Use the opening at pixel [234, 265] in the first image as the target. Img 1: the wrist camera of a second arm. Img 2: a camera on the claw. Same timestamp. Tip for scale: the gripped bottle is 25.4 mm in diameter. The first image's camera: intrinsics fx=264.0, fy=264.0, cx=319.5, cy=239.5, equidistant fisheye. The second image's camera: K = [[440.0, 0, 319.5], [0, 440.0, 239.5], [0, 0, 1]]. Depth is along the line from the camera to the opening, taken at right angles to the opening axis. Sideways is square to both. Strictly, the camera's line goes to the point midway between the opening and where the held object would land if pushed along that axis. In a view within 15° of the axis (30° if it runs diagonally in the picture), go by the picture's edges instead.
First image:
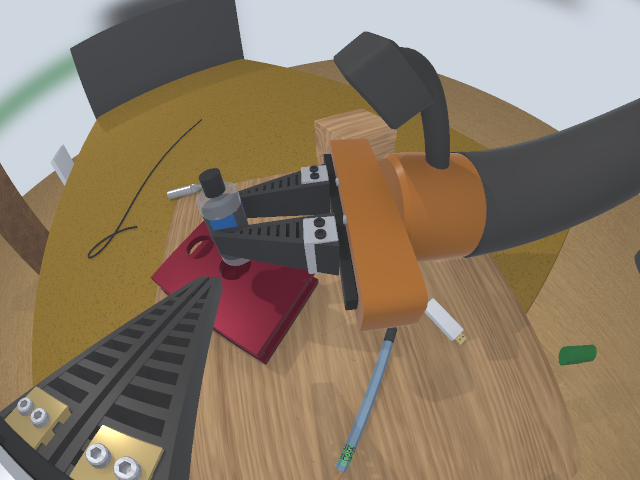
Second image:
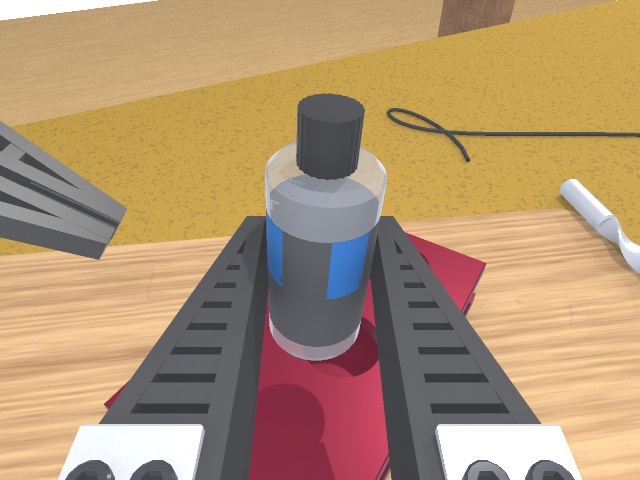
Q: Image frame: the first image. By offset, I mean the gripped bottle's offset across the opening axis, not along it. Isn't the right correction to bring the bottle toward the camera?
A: No
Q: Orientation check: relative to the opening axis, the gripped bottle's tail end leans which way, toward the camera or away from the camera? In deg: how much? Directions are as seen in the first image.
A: 3 degrees away
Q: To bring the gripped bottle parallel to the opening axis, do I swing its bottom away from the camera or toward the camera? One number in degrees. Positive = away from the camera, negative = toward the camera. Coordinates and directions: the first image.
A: +3
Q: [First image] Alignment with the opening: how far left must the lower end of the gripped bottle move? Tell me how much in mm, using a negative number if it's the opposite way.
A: +7.6
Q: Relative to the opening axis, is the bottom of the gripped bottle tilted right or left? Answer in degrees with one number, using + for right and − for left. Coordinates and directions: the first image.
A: -1
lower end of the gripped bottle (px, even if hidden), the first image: [239, 253]
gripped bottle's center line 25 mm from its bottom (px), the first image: [229, 227]
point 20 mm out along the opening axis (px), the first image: [226, 250]
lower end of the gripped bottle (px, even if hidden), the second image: [314, 326]
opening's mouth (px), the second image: [341, 342]
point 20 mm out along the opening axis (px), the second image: [344, 304]
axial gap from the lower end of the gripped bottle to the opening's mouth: 26.7 mm
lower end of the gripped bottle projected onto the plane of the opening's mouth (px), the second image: [315, 376]
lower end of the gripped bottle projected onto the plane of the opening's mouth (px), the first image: [249, 274]
